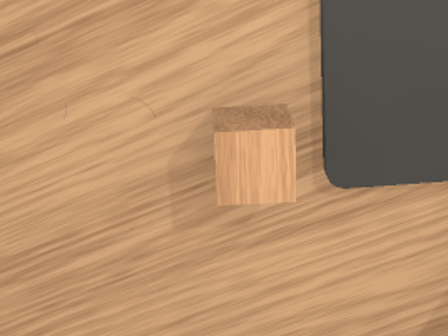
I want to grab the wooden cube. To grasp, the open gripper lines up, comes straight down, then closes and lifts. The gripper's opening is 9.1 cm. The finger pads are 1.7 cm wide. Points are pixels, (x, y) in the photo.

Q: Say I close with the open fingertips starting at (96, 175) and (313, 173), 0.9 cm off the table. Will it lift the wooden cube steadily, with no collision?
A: Yes
